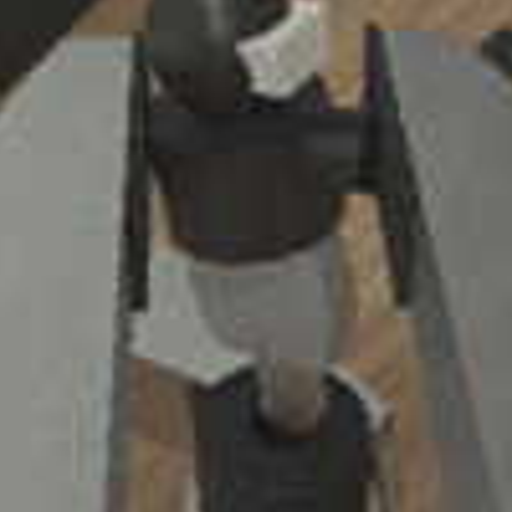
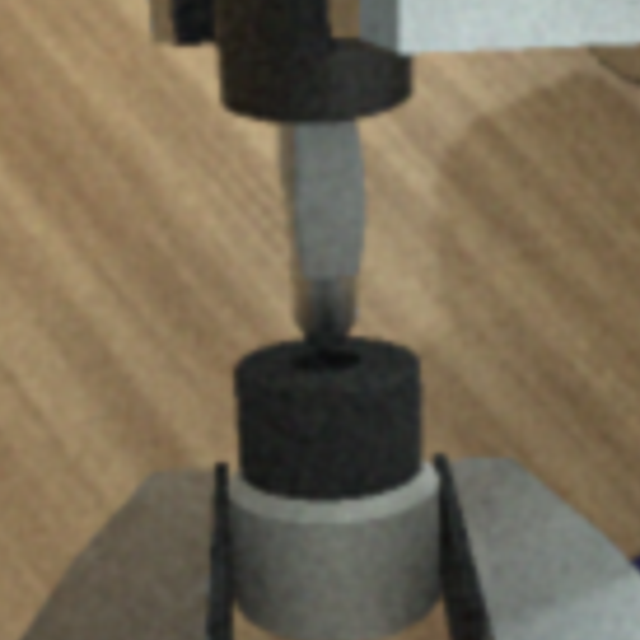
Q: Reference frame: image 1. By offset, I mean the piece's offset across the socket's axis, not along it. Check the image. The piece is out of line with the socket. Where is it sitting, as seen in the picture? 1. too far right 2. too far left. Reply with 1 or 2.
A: 1
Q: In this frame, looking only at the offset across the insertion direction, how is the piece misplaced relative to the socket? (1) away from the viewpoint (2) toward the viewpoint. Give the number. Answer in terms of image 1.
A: 2
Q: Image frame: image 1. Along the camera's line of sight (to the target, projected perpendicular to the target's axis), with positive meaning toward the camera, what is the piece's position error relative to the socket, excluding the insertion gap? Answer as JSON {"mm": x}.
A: {"mm": 1.5}
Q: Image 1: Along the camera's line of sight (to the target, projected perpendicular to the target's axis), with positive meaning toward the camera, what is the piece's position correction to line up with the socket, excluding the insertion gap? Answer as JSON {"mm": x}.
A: {"mm": -1.5}
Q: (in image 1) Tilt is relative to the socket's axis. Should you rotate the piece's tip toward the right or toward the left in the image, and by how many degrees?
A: Toward the left, 9°
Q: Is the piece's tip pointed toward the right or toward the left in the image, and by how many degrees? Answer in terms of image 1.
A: Toward the right, 9°
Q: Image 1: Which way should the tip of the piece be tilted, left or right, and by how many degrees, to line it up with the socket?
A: Left, 9 degrees
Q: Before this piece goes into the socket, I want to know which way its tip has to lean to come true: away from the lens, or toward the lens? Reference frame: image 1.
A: Away from the lens
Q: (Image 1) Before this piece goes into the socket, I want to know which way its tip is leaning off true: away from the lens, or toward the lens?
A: Toward the lens
